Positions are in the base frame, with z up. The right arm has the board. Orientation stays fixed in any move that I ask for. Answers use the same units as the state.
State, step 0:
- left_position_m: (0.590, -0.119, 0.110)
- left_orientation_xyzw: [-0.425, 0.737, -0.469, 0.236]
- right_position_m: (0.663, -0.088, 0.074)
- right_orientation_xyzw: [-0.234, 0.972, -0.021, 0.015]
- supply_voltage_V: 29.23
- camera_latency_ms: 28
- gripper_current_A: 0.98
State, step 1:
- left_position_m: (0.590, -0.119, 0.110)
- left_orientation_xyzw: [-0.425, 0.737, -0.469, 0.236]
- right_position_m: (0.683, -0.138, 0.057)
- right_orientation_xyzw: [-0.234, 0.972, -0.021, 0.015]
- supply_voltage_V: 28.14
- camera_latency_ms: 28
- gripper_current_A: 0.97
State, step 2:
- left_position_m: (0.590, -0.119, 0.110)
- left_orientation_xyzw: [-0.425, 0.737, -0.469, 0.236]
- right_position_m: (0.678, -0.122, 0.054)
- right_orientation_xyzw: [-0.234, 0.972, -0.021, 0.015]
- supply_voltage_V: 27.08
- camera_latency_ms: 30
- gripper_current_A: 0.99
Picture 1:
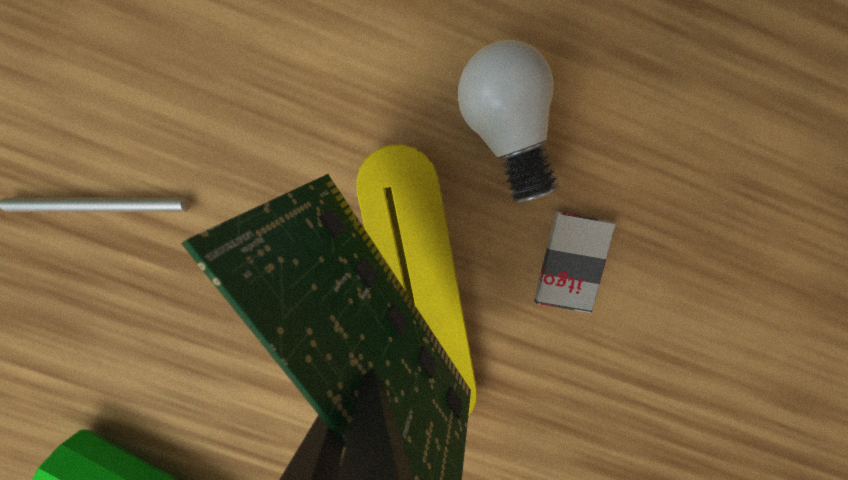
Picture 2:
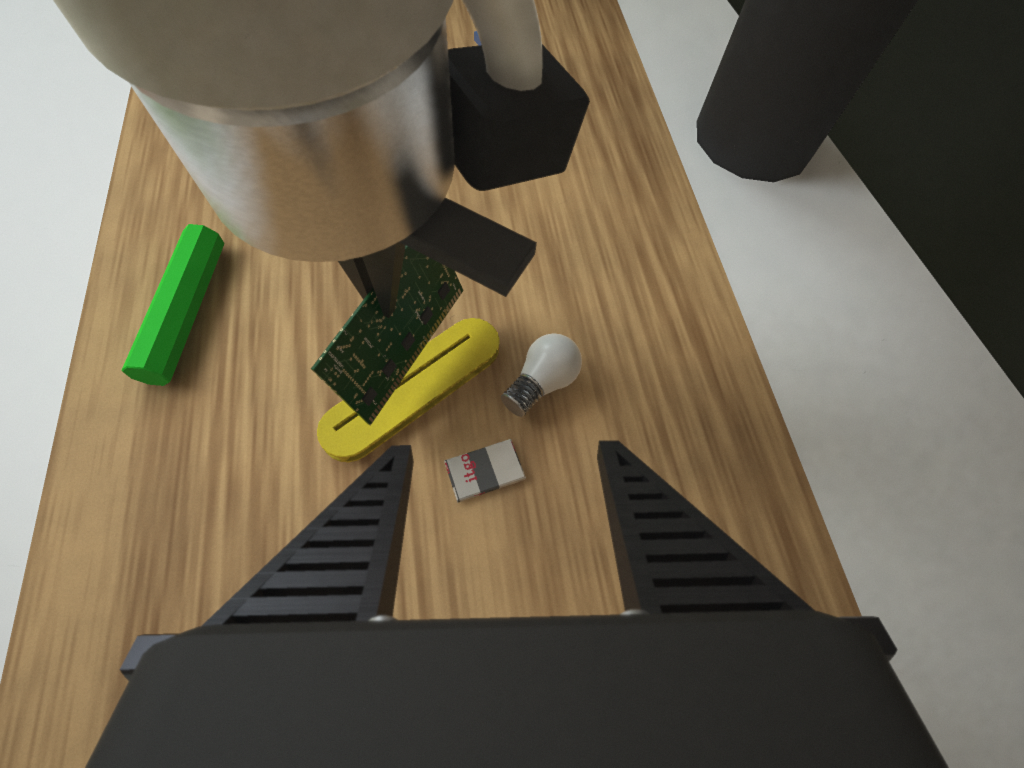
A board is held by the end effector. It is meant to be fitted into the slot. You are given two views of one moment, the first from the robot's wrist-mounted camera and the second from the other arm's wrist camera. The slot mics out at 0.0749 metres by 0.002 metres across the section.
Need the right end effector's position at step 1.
(0.683, -0.138, 0.057)
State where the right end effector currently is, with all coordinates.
(0.678, -0.122, 0.054)
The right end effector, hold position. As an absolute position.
(0.678, -0.122, 0.054)
